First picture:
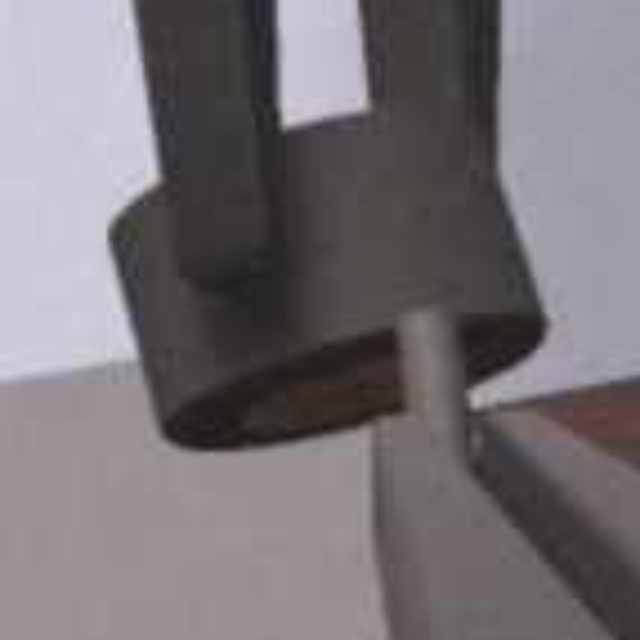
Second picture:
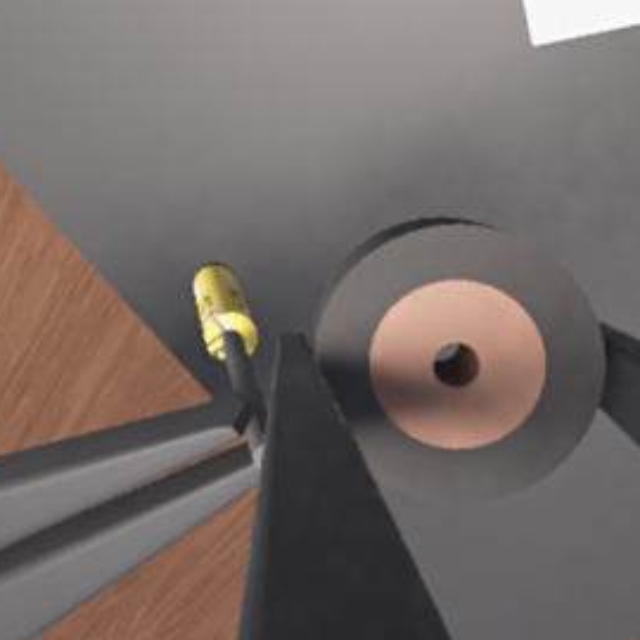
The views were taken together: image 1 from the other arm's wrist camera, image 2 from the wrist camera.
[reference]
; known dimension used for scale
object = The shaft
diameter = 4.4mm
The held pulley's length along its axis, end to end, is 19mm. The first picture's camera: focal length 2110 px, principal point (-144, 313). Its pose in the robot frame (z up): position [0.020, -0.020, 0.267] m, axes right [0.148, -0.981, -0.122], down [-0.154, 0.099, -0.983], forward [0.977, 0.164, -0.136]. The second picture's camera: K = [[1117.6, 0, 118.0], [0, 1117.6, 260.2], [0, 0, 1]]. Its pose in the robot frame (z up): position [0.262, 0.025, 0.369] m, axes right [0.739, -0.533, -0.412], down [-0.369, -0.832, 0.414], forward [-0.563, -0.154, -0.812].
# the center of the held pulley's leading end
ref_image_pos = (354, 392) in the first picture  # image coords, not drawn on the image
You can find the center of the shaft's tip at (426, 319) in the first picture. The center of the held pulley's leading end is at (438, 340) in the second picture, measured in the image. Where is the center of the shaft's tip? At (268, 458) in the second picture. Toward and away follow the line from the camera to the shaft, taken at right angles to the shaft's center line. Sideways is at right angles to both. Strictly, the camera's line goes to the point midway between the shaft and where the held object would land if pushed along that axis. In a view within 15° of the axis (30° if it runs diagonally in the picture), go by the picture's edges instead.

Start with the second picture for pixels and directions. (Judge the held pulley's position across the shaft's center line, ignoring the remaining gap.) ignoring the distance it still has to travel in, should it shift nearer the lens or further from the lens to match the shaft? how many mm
further from the lens, 4 mm

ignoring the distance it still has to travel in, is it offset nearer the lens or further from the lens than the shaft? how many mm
nearer the lens, 4 mm

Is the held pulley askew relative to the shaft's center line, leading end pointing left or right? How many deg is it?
Right, 4 degrees

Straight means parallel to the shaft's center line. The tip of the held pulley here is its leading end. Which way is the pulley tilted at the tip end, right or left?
Right

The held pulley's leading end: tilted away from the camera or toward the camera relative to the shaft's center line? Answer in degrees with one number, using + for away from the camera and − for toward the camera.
10

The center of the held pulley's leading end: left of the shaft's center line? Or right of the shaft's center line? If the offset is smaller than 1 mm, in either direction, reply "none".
Right
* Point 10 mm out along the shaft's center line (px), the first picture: (409, 193)
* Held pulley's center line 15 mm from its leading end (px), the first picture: (306, 233)
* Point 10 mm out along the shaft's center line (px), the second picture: (276, 485)
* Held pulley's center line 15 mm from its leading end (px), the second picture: (451, 359)
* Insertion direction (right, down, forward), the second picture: [0.02, -0.19, 0.98]
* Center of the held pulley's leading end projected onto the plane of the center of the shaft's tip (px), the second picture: (431, 333)
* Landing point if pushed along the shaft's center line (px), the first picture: (359, 431)
